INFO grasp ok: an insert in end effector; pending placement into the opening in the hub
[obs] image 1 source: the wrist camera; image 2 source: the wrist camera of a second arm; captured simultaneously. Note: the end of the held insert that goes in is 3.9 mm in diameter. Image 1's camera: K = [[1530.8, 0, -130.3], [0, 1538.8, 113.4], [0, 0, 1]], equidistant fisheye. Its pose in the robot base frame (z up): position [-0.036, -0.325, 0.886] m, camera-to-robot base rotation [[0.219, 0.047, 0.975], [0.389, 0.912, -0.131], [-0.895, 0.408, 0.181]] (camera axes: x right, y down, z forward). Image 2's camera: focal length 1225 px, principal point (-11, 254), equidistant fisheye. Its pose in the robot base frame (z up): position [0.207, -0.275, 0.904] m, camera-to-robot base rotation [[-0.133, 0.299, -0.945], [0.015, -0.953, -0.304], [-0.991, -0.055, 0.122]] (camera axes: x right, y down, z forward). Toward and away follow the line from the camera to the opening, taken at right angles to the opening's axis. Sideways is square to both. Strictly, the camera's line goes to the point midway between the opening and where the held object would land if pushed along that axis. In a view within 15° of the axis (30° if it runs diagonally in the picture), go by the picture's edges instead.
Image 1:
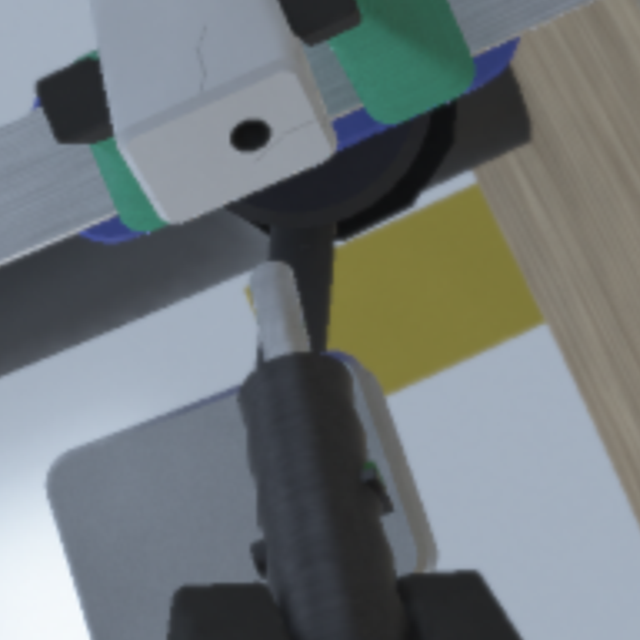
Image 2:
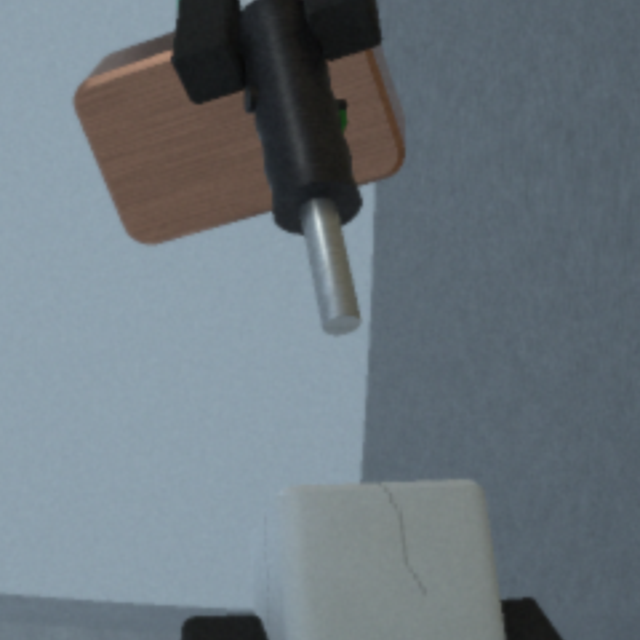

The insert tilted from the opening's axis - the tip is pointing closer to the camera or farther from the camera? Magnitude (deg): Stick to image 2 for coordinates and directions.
Closer, 3°
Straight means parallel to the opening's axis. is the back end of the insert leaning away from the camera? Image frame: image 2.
yes
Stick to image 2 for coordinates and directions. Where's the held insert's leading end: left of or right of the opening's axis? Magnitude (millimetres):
Left, 1.8 mm
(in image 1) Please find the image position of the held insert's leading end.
(270, 277)
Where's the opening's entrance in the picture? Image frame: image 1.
(250, 135)
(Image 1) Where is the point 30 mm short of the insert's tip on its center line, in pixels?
(327, 554)
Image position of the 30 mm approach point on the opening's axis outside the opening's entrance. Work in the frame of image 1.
(318, 369)
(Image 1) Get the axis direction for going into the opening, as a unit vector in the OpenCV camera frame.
[0.00, -0.61, 0.79]
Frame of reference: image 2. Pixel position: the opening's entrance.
(386, 507)
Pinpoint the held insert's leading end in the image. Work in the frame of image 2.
(342, 325)
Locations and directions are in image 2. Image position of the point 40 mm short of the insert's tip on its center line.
(275, 24)
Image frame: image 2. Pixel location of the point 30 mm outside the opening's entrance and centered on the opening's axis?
(343, 223)
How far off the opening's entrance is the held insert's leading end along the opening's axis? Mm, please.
18.6 mm
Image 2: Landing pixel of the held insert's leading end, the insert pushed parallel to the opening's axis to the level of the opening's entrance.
(366, 509)
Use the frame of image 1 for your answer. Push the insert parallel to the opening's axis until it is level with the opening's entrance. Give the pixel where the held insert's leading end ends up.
(232, 141)
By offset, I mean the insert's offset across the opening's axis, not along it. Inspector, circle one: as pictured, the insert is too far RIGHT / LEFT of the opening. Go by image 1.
Left
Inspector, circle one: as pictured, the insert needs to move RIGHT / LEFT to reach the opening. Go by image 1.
Right
